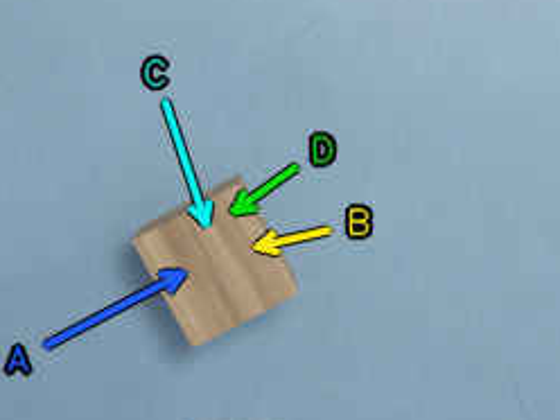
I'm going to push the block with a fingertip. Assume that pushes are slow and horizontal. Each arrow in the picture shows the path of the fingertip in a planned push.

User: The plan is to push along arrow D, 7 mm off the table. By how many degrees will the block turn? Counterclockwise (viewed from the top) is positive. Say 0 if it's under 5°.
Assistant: 19
